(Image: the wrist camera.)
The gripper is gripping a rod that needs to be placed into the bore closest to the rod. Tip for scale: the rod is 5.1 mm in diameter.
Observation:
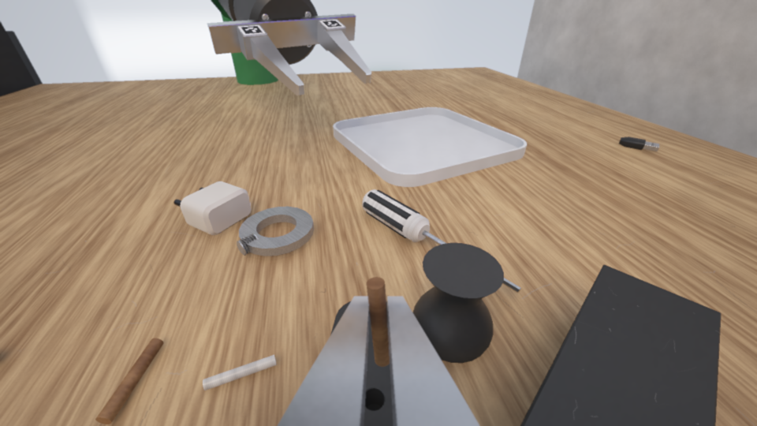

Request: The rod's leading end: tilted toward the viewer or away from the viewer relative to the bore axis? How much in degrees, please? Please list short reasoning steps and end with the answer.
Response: If it were straight, the rod would be seen about 32° from end-on
It's seen about 38° from end-on
Its back end leans 38 - 32 = 6° away from the viewer, so its leading end points toward the viewer
=> Toward, 6°
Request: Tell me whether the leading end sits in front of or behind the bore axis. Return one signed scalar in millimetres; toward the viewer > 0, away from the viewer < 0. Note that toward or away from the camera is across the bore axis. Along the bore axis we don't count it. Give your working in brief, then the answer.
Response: Leading end at (382, 359), bore at (373, 398)
Gap along the axis ≈ 14.7 mm
Pushed straight in, it lands at (382, 384)
Its miss has a component of 14.4 px away from the viewer
Scale that way ≈ 3.01 px/mm
Offset = 14.4 / 3.01 = 4.8 mm
=> -4.8
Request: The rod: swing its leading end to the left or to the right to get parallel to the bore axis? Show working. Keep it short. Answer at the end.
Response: Leading end at (382, 359)
30 mm back along its center line: (375, 286)
If it were straight, that would be at (383, 294)
The difference has a component of 7.6 px to the left
At about 3.68 px/mm, that's 7.6 / 3.68 = 2.1 mm
Its back end leans asin(2.1 / 30) = 4° that way, so its leading end points to the right
=> Left
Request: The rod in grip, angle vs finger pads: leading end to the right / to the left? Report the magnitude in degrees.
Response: Right, 4°
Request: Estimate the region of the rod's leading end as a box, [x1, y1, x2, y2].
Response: [374, 352, 390, 366]
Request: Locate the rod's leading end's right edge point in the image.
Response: (390, 359)
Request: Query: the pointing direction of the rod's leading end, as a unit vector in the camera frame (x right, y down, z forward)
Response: [0.07, 0.89, 0.46]
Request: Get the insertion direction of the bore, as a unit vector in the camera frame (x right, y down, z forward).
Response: [0.00, 0.83, 0.55]
